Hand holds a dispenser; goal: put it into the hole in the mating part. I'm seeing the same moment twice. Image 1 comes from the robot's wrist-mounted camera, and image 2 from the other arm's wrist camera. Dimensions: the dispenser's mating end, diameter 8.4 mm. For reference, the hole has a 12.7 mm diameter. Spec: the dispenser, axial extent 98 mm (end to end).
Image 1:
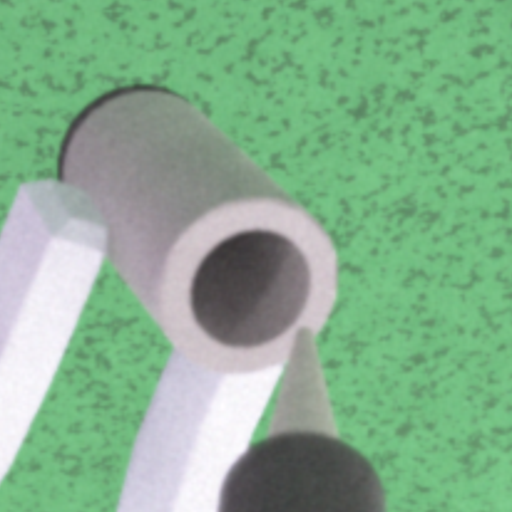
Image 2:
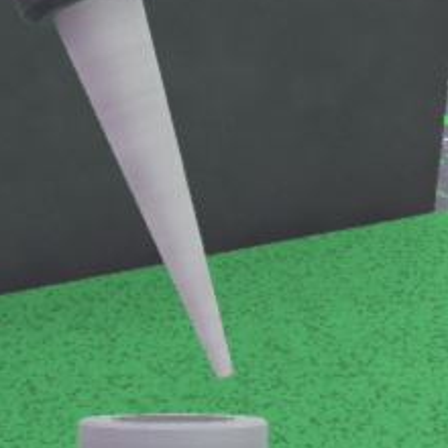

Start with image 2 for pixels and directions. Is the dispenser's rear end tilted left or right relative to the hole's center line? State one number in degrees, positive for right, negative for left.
-19

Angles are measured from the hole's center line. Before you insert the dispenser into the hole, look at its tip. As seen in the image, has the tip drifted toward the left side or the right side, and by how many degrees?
The right side, 19 degrees

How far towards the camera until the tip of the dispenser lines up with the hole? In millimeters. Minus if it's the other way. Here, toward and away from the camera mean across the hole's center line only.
-1.5

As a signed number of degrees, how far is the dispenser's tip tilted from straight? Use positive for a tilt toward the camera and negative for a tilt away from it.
-8°

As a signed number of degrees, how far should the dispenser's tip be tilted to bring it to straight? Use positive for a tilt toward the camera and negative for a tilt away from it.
+8°
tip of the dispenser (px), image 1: (304, 333)
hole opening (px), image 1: (250, 289)
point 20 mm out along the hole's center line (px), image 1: (322, 368)
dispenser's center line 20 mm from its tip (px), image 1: (303, 417)
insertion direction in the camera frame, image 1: [-0.35, -0.42, 0.84]
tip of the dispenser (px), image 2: (225, 375)
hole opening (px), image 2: (173, 418)
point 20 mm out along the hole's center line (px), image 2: (173, 216)
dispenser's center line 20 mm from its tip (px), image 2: (157, 178)
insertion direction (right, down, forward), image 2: [0.00, 1.00, 0.08]
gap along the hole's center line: 4.4 mm
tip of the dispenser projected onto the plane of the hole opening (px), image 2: (225, 419)
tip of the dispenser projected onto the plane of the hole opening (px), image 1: (289, 317)

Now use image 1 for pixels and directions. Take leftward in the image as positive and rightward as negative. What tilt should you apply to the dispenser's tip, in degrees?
21°

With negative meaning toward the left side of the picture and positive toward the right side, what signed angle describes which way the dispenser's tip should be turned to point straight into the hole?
-21°
